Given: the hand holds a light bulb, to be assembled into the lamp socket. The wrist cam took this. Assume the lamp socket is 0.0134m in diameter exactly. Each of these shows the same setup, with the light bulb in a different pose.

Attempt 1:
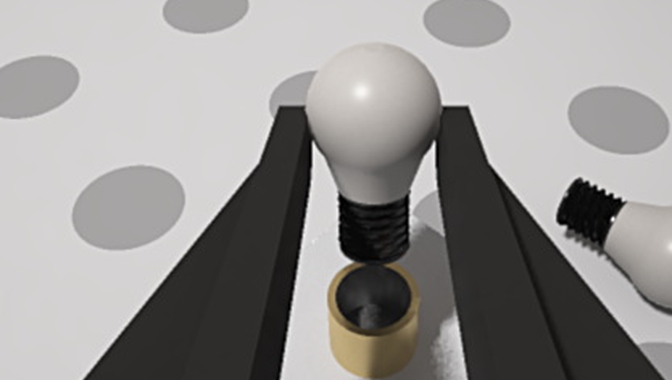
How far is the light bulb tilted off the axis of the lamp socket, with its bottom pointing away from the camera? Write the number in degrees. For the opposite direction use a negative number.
-15
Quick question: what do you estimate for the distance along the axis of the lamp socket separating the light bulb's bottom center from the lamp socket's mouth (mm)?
13.4 mm

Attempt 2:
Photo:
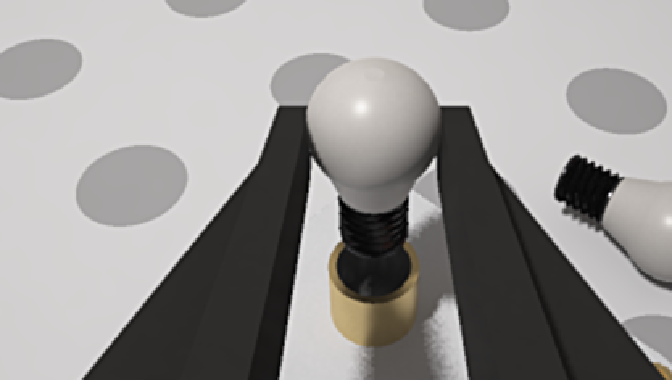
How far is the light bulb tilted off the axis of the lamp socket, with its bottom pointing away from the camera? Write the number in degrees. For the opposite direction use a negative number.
0
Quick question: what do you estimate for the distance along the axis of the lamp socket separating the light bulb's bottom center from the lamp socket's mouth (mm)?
8.9 mm
